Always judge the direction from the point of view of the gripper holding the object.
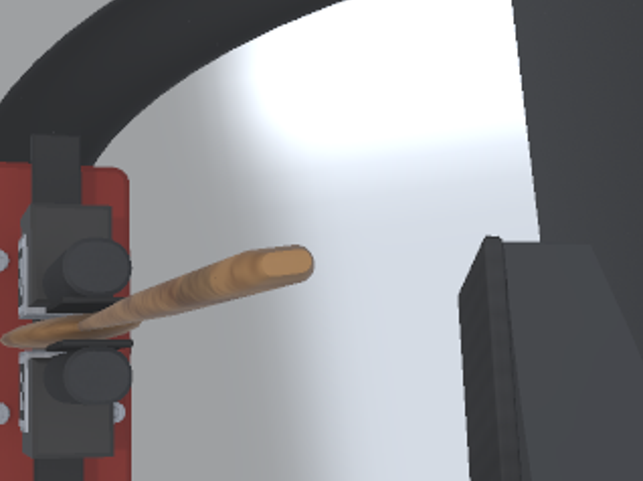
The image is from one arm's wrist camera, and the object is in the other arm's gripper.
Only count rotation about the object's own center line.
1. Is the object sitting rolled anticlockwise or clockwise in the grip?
Clockwise
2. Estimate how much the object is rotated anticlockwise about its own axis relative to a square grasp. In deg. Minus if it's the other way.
-8
